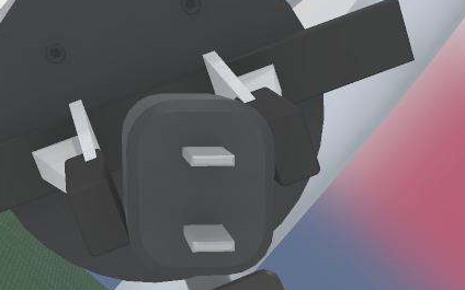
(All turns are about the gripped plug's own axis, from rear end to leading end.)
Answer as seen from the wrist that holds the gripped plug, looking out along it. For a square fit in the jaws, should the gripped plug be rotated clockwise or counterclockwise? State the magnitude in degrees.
20° clockwise
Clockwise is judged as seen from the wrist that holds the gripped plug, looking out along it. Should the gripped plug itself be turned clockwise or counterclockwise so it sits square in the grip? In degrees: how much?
20° clockwise
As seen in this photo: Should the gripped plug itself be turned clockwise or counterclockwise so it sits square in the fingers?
counterclockwise
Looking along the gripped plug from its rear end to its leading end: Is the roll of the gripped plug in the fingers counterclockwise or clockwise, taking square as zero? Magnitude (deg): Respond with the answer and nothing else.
20° counterclockwise
